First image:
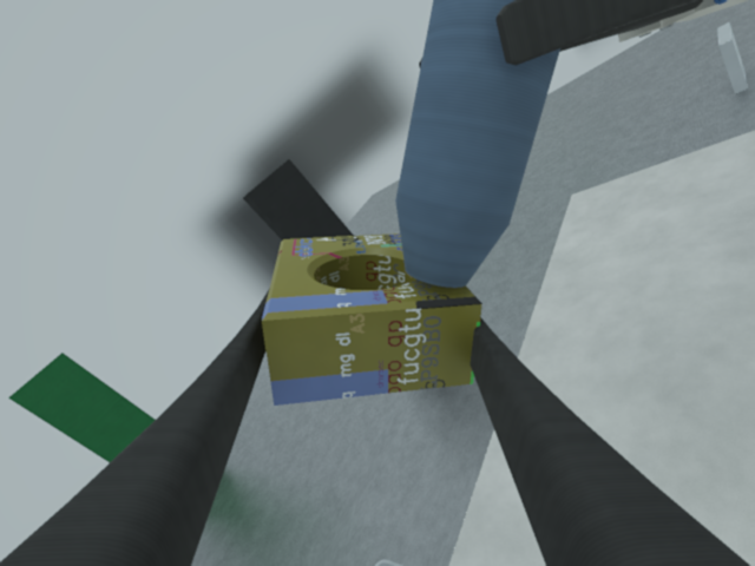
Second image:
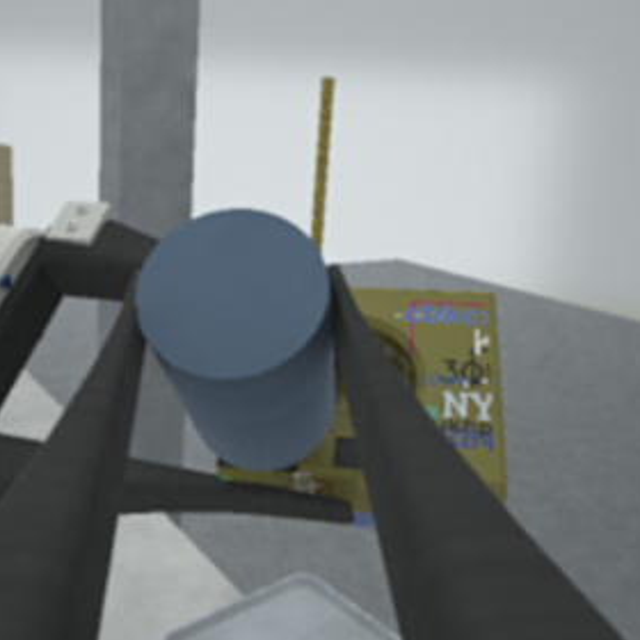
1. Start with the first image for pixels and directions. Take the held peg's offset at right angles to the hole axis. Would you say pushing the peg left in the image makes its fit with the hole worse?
No
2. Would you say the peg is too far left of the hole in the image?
No
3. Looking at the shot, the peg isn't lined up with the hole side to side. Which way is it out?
Right
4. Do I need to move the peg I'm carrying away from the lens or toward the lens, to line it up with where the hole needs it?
I need to move it away from the lens.
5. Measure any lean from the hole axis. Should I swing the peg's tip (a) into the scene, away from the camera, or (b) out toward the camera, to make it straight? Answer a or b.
a
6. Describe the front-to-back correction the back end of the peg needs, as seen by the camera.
Leaning toward the camera
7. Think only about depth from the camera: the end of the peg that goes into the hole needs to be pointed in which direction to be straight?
Away from the camera
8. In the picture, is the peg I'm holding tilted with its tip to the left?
Yes
